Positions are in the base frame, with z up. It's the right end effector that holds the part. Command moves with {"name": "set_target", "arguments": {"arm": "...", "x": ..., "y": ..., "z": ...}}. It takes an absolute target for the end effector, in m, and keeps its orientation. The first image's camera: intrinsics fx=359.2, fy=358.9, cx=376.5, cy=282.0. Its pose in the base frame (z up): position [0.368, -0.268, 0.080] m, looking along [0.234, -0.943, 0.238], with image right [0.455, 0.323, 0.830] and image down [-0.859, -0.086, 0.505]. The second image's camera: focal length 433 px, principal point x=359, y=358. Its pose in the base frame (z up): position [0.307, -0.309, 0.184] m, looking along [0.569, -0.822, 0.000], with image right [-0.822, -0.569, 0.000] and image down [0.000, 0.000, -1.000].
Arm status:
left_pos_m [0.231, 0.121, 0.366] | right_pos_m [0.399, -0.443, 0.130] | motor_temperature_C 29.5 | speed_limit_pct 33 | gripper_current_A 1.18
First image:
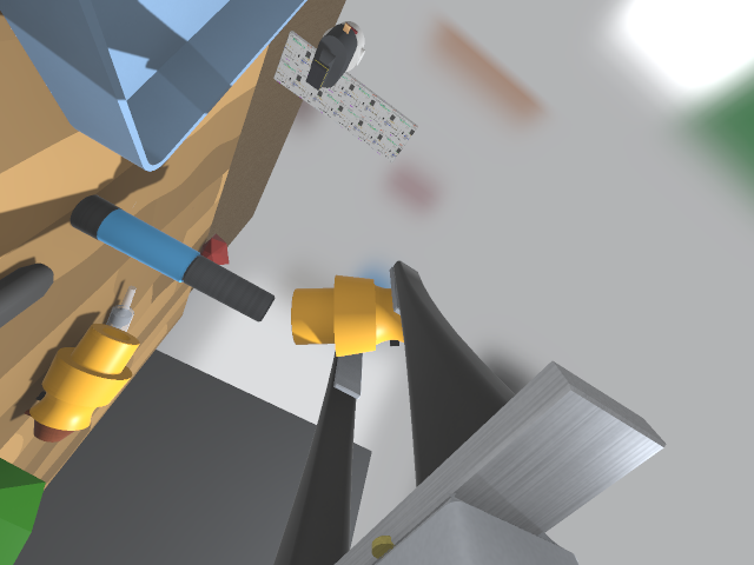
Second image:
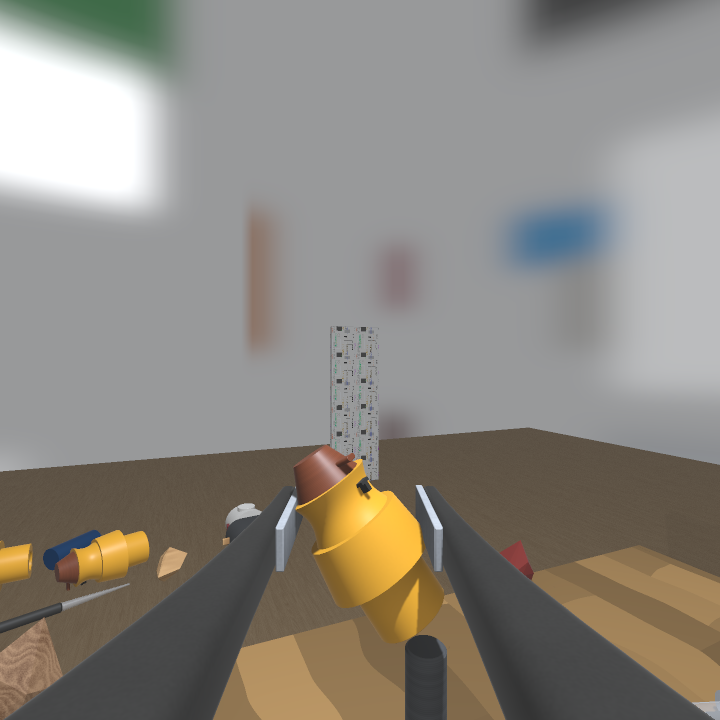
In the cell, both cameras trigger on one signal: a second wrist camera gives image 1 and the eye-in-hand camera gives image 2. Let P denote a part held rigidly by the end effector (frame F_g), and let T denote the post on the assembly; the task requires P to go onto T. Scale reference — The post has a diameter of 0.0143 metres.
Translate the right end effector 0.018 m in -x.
{"name": "set_target", "arguments": {"arm": "right", "x": 0.381, "y": -0.443, "z": 0.130}}
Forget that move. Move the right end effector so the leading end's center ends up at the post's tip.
{"name": "set_target", "arguments": {"arm": "right", "x": 0.396, "y": -0.447, "z": 0.117}}
